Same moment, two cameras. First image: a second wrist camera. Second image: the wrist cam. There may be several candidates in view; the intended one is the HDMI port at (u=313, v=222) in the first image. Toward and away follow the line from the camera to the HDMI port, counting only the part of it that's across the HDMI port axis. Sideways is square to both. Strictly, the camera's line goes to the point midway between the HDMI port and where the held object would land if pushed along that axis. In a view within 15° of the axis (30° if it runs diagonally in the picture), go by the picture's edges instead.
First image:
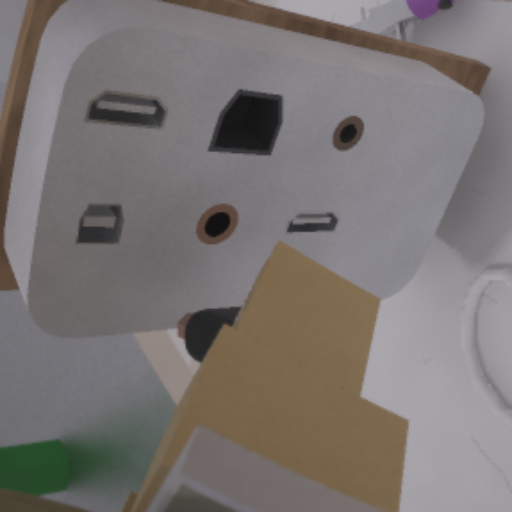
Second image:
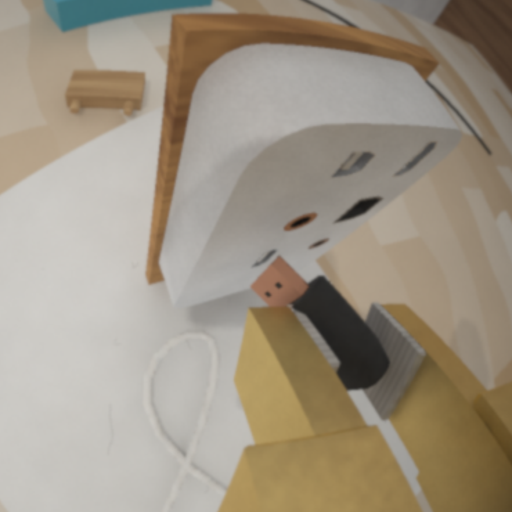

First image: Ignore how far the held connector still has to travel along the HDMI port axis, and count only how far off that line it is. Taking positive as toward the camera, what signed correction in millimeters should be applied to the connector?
-11.1 mm
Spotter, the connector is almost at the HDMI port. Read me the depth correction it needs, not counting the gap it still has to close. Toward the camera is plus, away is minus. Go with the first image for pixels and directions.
-11.1 mm
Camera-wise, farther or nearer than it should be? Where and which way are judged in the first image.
Nearer
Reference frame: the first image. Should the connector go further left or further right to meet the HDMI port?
right
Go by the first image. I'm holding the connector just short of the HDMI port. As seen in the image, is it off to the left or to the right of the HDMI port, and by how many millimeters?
To the left, 32.0 mm
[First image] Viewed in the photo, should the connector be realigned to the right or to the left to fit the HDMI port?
Right
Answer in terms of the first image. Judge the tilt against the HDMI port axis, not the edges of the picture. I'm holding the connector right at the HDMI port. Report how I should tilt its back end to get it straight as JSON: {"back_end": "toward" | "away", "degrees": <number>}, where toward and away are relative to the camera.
{"back_end": "away", "degrees": 20}
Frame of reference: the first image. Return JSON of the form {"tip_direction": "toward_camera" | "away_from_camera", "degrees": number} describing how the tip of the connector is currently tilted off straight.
{"tip_direction": "away_from_camera", "degrees": 20}
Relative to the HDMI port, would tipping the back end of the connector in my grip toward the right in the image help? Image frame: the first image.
No
